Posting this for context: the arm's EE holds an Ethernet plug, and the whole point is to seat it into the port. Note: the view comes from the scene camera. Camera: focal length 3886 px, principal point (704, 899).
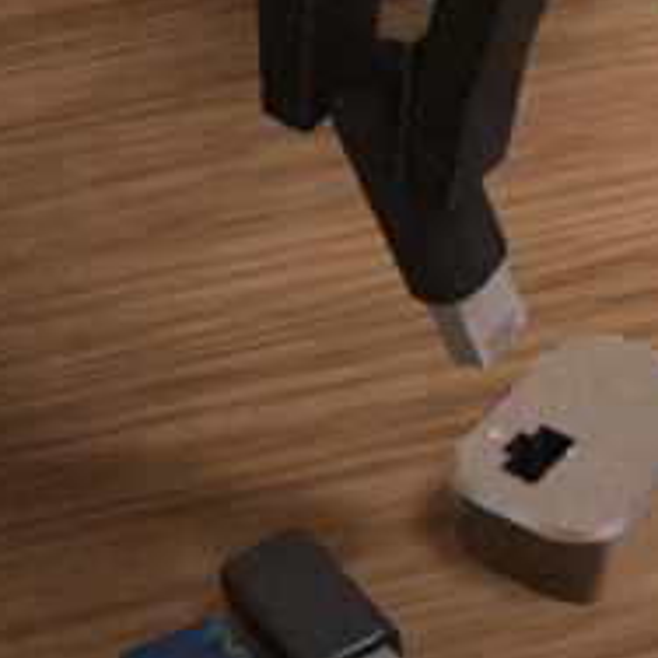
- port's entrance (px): (538, 454)
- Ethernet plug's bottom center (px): (490, 340)
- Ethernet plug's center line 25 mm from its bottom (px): (437, 219)
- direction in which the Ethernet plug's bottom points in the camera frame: [0.28, 0.62, 0.74]
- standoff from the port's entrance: 32.7 mm
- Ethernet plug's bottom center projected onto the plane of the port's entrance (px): (505, 488)

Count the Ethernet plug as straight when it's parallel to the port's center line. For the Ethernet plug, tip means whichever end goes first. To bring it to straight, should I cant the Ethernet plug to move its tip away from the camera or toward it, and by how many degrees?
Tip away from the camera, 4°

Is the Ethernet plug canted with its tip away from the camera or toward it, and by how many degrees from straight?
Tip toward the camera, 4°

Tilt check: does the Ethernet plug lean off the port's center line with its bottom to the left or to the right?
right

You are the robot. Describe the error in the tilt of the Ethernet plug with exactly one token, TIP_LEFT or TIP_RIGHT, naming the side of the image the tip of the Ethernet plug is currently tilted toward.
TIP_RIGHT

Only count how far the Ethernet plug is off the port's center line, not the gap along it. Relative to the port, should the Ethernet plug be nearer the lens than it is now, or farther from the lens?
Farther

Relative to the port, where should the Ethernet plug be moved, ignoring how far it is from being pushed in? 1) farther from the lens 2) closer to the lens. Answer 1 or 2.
1
